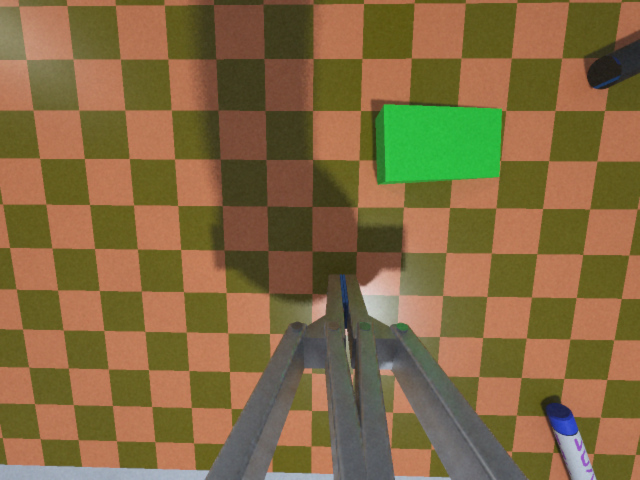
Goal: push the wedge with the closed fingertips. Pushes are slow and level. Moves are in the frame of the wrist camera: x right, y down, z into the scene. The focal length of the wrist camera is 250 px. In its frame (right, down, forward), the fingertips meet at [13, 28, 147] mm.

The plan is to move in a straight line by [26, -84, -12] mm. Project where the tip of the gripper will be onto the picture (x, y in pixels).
[392, 136]

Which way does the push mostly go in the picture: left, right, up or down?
up

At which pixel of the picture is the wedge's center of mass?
[426, 146]

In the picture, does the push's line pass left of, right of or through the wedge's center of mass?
Left of it

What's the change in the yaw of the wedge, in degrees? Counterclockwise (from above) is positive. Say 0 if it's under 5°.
-38

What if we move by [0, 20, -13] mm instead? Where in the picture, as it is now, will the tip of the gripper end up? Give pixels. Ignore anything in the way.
[343, 328]
